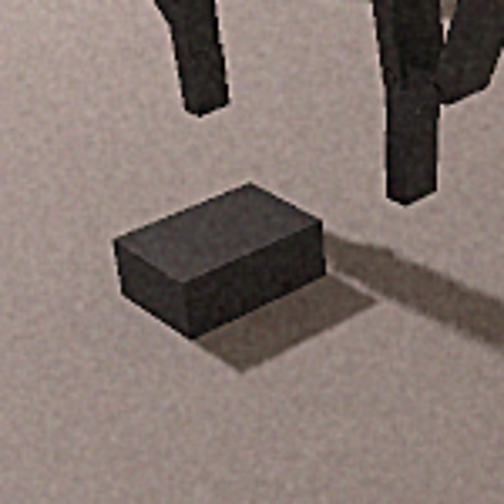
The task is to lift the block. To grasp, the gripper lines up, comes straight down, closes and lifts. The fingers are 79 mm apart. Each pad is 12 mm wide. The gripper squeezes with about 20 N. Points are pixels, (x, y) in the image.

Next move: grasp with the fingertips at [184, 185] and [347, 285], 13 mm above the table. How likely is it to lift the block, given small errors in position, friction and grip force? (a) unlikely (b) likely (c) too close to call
b
